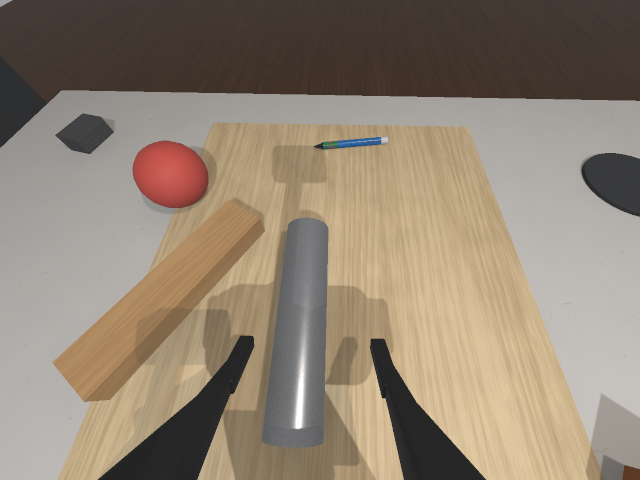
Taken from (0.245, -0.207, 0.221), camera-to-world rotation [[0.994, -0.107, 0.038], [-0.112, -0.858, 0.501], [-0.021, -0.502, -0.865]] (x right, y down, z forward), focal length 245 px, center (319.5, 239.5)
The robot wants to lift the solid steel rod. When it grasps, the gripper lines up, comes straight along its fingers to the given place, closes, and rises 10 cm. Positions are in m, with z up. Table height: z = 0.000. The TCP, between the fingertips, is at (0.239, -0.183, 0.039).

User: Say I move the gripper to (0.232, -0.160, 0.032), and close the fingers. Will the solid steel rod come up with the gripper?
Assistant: No

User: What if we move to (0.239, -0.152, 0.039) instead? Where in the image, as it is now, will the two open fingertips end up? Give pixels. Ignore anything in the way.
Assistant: (255, 298) and (361, 300)

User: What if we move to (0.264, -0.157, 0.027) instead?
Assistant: (290, 305) and (392, 307)

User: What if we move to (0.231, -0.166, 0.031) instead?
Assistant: (247, 320) and (354, 322)
